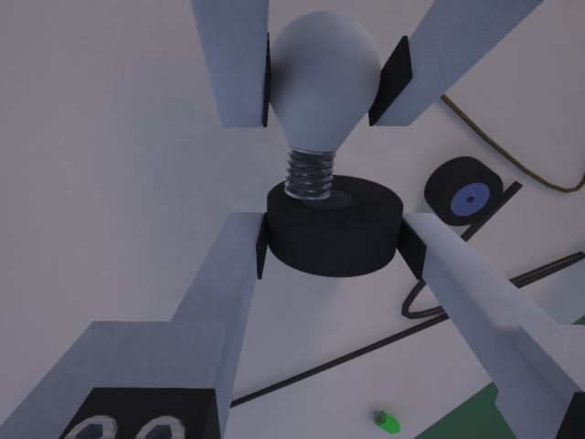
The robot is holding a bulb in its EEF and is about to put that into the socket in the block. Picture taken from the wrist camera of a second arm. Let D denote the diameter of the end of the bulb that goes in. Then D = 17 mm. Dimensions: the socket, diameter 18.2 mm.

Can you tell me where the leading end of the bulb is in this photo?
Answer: (306, 193)
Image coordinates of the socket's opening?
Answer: (326, 198)
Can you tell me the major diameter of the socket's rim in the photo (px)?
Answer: 51 px
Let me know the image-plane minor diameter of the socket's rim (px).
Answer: 20 px
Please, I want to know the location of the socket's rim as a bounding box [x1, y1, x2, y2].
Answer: [300, 188, 351, 208]
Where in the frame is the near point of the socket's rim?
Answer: (326, 208)
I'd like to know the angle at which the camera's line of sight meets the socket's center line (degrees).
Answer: 67°
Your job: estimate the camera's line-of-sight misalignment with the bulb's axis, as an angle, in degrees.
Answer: 72°
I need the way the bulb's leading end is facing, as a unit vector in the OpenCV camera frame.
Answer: [-0.10, 0.91, 0.39]
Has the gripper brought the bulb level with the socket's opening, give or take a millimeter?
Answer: yes
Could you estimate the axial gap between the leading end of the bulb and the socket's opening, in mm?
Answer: 1.0 mm
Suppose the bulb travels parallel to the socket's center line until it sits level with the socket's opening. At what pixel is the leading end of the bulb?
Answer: (306, 196)
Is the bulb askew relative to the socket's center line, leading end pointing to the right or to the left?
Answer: left
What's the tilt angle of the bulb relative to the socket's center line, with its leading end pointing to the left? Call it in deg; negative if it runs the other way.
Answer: 5
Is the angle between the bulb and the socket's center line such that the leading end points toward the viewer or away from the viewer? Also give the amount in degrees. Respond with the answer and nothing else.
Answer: toward, 4°
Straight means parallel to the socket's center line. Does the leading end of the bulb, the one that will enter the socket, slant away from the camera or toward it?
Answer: toward
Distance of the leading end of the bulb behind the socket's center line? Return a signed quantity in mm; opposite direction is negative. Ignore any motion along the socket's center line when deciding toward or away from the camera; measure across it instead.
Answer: 1.1
